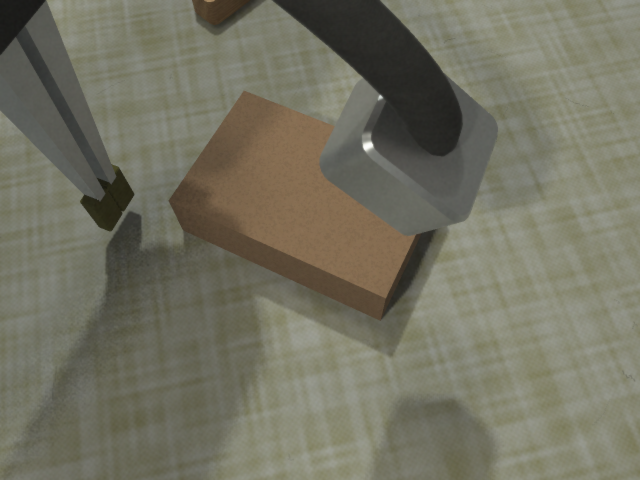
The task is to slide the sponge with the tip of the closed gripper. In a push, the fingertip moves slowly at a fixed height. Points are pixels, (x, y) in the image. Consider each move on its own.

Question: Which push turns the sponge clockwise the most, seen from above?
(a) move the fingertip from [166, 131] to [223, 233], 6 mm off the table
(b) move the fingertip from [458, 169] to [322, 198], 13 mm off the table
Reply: (b)
